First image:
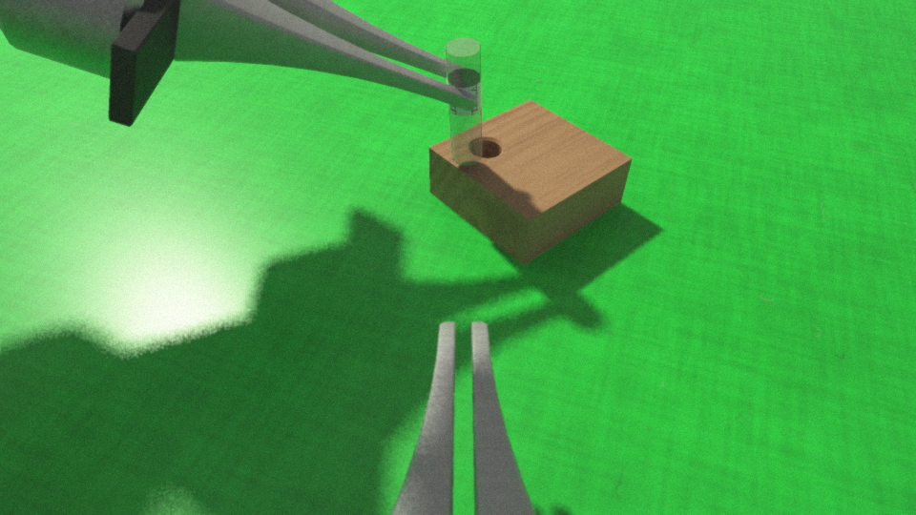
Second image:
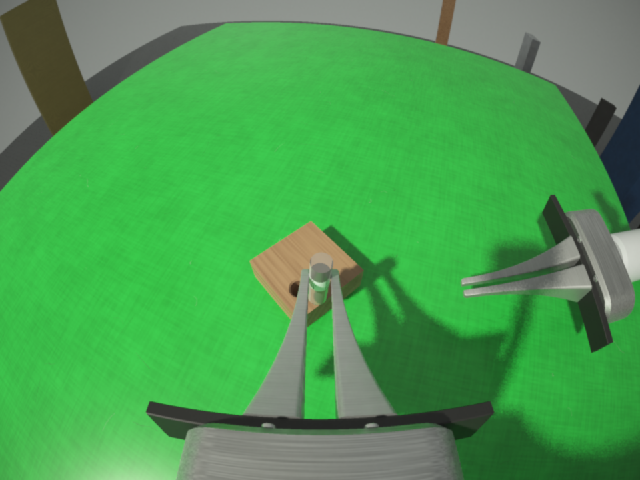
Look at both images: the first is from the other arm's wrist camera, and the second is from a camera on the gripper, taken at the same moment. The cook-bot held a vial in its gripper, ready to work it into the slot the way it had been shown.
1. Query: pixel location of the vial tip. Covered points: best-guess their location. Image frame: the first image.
[466, 157]

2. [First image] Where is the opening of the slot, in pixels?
[486, 147]

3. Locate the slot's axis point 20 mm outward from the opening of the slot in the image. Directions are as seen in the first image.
[488, 106]

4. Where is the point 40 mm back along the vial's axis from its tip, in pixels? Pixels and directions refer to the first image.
[463, 70]

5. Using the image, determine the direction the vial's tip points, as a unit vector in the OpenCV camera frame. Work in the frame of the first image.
[0.03, 0.66, 0.75]

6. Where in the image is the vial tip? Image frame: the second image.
[317, 296]

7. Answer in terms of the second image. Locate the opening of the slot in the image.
[299, 288]

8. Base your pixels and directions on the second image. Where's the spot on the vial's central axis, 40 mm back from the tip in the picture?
[320, 270]

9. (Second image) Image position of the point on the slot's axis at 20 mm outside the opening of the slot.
[297, 274]

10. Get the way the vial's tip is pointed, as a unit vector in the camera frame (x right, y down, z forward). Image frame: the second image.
[-0.06, 0.54, 0.84]

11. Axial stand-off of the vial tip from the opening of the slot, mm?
3.9 mm

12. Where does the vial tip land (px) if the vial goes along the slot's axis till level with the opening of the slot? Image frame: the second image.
[317, 299]

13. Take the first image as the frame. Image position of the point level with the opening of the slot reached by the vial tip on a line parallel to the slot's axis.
[466, 164]

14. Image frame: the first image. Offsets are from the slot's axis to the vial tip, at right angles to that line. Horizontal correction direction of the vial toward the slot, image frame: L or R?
R

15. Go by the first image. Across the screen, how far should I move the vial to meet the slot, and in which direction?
8.0 mm to the right

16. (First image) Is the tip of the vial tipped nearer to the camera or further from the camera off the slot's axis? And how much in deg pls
further, 3°

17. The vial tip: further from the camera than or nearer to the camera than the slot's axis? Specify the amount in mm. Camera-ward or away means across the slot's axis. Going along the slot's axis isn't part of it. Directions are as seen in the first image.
nearer, 13.2 mm

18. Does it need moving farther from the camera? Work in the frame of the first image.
Yes.

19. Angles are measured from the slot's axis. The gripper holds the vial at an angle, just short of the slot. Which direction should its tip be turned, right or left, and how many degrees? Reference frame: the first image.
Left, 3 degrees
